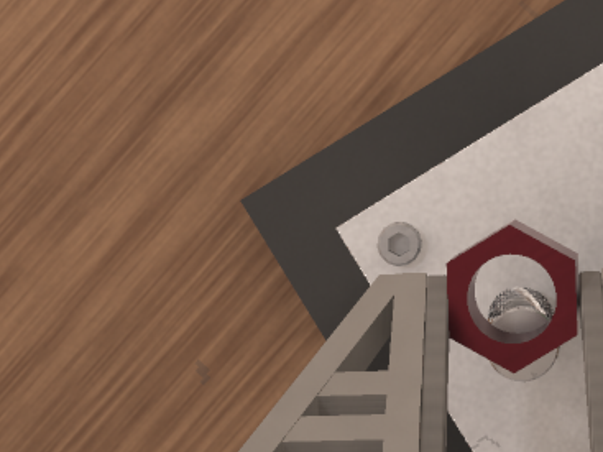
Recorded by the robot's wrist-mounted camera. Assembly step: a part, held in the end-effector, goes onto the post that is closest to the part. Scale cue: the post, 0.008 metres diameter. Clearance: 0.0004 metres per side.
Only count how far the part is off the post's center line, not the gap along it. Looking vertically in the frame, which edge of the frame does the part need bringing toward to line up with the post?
The bottom edge

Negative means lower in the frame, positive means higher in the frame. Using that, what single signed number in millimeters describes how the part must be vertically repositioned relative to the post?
-5.7 mm

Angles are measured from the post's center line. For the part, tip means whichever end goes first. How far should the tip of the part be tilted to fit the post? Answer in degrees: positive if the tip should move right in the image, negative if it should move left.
-5°
